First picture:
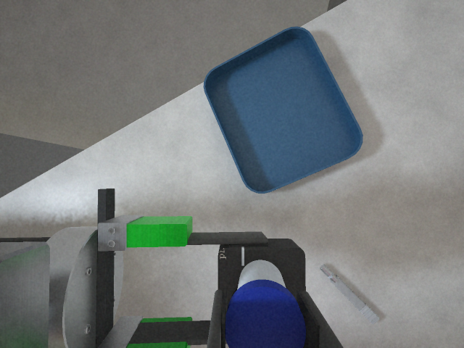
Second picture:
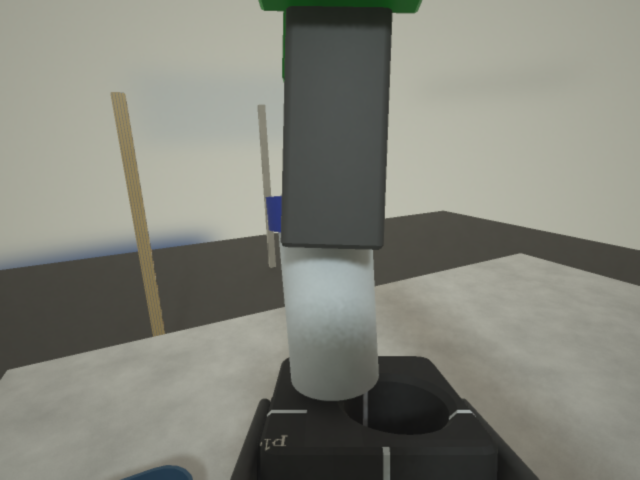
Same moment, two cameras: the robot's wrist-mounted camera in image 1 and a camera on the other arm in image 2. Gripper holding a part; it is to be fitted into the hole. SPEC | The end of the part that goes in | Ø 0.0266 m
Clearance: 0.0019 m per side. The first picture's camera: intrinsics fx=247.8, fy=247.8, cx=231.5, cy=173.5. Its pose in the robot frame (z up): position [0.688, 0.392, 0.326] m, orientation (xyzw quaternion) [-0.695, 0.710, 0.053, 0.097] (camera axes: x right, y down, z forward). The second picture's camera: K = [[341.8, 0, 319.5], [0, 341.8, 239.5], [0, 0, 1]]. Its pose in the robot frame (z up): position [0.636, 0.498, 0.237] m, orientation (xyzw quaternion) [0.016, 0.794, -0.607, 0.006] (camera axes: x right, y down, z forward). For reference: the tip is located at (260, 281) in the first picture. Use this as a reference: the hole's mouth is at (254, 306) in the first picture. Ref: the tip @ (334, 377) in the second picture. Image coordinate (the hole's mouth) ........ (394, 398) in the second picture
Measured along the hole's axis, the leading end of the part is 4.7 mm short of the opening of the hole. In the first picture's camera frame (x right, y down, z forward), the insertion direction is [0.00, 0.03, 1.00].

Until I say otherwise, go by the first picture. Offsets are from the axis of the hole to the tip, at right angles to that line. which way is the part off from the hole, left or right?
right

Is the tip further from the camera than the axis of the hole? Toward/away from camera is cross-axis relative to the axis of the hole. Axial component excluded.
No

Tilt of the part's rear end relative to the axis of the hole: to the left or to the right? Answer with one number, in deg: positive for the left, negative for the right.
4.3

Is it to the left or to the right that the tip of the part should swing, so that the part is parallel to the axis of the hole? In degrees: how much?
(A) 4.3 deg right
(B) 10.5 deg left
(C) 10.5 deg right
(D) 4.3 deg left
D

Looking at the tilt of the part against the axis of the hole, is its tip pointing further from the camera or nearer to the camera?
Further

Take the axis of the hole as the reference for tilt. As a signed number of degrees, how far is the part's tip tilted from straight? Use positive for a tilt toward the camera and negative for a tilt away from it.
-5.0°
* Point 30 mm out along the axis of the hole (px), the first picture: (259, 336)
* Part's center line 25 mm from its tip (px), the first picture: (262, 297)
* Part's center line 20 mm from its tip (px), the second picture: (330, 314)
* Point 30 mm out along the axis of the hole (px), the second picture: (395, 298)
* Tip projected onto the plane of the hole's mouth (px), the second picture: (334, 392)
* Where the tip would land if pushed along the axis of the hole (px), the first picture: (260, 278)
